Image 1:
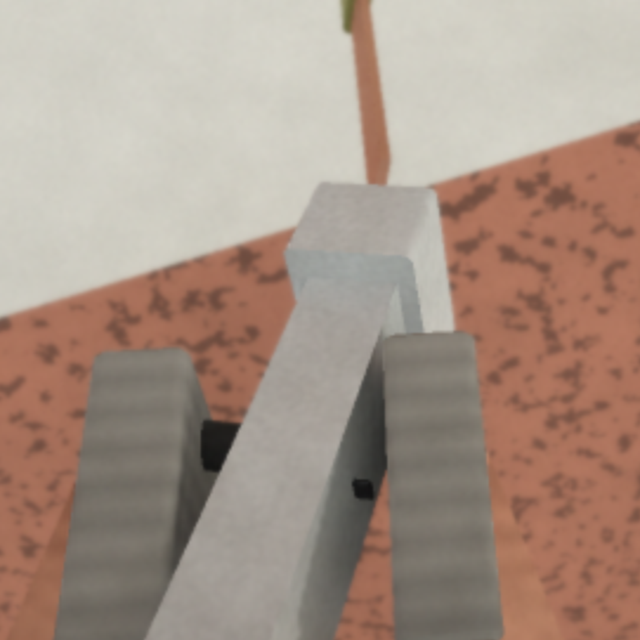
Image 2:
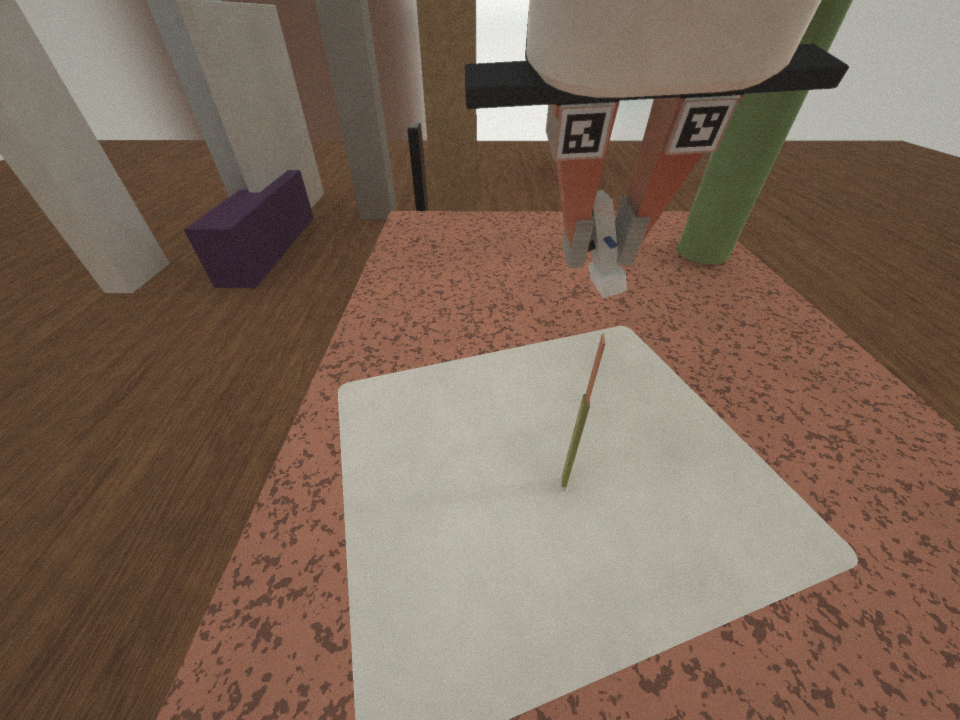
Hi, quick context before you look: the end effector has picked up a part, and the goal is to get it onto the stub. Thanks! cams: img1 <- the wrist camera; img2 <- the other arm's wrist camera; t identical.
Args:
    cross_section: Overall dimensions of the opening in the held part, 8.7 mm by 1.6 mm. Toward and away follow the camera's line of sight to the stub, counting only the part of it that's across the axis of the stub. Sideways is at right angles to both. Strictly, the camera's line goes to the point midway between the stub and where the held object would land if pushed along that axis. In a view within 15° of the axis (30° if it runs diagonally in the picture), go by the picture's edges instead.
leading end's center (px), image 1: (389,259)
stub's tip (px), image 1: (380,188)
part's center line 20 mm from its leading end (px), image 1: (330,417)
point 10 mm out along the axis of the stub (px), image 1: (386,240)
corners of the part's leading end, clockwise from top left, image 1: (315,179), (436,185), (456,331), (347,323)
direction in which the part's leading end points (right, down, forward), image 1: [0.18, -0.65, 0.74]
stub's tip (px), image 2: (603,338)
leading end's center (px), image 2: (608,284)
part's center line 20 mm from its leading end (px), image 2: (603,249)
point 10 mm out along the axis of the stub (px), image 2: (608,322)
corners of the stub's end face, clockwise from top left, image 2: (601,333), (604,333), (605,343), (602,343)
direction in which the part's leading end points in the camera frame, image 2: [0.32, 0.69, 0.65]
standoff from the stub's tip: 25 mm
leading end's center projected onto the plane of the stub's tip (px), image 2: (597,326)
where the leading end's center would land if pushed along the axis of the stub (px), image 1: (372,115)
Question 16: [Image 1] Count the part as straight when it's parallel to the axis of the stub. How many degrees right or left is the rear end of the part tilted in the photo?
19° left.
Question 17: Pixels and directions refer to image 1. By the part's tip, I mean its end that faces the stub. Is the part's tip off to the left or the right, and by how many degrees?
The right, 19°
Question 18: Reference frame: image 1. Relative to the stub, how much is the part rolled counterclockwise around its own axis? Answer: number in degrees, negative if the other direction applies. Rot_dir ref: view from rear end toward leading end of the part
17
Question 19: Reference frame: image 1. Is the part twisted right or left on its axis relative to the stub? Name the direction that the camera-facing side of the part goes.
left
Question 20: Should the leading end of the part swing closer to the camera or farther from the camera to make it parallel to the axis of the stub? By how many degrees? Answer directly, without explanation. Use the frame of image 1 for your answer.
0 degrees
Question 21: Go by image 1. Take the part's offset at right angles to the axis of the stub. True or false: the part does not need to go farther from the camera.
False
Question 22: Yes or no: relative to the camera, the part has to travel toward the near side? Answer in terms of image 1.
No
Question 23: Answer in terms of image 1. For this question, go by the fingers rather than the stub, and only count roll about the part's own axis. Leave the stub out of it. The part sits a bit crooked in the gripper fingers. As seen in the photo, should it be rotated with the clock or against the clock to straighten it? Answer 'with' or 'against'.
with
